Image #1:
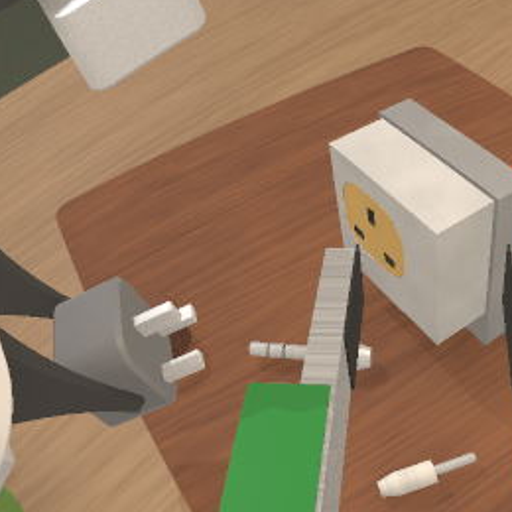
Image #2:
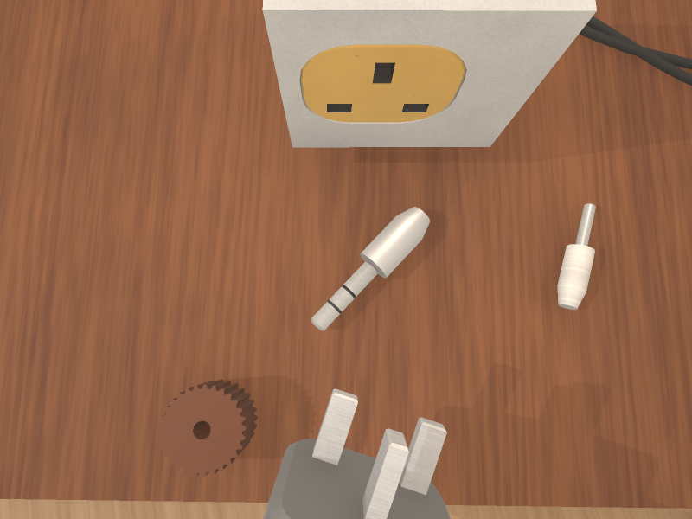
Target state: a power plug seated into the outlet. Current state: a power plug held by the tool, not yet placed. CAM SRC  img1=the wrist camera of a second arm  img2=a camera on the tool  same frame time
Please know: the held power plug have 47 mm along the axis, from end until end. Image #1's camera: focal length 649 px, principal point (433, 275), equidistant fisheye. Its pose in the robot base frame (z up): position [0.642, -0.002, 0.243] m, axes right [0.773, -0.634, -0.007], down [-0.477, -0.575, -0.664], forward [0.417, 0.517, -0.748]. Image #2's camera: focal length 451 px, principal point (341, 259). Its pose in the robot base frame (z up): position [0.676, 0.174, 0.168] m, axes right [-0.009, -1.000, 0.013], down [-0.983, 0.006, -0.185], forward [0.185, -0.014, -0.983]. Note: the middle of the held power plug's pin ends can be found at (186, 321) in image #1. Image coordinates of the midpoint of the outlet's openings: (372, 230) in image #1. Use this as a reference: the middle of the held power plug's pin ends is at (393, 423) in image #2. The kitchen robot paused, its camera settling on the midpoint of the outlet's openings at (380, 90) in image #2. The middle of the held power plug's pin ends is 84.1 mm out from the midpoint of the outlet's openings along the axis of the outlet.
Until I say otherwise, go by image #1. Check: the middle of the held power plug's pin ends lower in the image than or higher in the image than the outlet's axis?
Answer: Higher
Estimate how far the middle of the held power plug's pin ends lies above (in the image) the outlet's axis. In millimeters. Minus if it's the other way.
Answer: 4.8
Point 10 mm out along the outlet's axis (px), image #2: (381, 124)
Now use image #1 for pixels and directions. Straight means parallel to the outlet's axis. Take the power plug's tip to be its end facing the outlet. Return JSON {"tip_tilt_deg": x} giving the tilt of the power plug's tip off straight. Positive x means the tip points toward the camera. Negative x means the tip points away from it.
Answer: {"tip_tilt_deg": 21.2}
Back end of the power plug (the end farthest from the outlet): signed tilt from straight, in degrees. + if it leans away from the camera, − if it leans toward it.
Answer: 21.2°
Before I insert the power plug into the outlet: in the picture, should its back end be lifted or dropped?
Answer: Dropped
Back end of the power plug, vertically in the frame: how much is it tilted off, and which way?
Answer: 6.1°, up
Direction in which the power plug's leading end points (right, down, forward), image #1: [0.92, -0.39, 0.08]
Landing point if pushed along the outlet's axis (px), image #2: (383, 74)
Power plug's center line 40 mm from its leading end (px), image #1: (97, 361)
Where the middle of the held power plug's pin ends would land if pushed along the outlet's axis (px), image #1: (371, 217)
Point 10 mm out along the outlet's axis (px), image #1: (352, 241)
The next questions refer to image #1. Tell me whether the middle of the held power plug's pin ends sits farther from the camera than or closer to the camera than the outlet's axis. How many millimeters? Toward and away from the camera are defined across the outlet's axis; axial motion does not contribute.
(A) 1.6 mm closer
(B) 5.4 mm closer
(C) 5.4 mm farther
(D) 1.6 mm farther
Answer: B
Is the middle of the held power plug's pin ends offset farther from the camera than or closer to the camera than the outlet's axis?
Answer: Closer
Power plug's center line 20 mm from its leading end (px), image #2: (365, 509)
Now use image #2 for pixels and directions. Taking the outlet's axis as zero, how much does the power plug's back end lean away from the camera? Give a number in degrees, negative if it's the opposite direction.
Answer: 9.6
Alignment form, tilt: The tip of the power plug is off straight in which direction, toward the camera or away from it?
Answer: The tip is off straight by 9.6° toward the camera.
